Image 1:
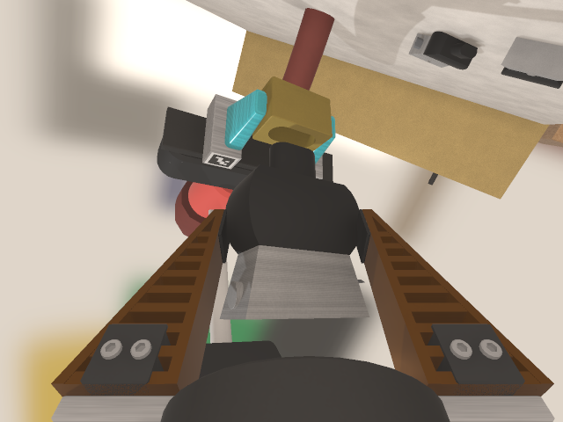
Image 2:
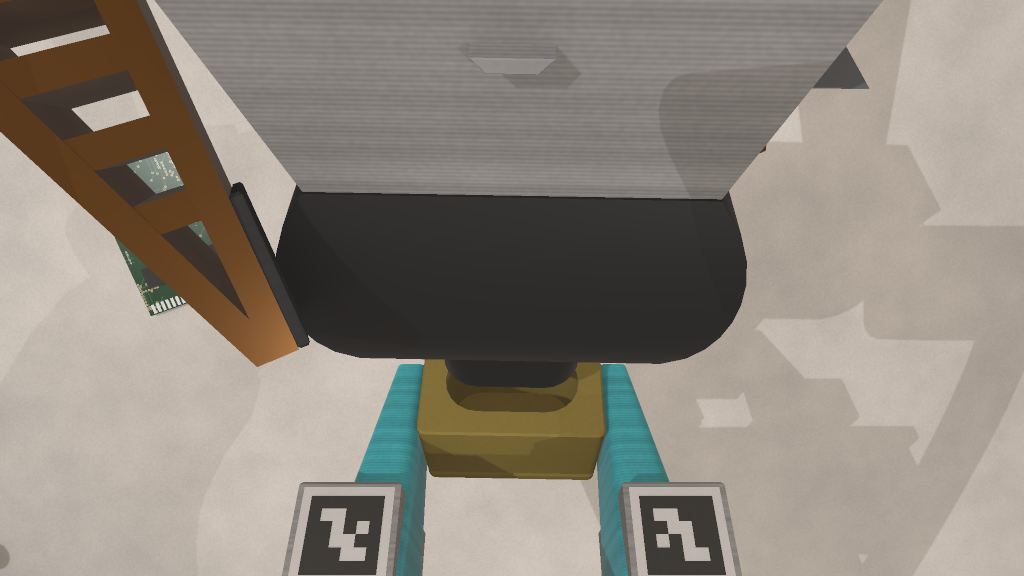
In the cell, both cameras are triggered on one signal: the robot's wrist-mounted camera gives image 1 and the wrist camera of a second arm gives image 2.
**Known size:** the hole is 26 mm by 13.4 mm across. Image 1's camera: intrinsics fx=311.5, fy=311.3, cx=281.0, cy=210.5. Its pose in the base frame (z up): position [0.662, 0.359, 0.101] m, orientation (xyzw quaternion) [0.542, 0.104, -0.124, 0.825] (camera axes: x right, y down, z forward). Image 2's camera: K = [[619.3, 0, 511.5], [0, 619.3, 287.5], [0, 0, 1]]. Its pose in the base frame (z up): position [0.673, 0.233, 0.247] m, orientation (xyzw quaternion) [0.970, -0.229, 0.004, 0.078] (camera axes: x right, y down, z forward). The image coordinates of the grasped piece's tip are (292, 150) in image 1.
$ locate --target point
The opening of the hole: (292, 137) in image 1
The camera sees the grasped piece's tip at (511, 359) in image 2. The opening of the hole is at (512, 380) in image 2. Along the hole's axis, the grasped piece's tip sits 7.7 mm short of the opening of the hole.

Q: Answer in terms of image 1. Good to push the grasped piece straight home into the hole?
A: Yes. It's lined up and straight, so slide it straight in.
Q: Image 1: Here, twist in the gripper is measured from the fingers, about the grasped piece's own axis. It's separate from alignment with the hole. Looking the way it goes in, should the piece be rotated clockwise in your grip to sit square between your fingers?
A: No
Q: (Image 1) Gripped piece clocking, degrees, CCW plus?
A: -30°
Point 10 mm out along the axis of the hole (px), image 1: (292, 155)
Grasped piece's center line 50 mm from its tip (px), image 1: (294, 249)
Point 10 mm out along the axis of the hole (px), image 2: (512, 353)
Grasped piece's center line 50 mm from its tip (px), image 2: (513, 149)
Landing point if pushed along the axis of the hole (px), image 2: (511, 380)
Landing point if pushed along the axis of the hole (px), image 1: (292, 137)
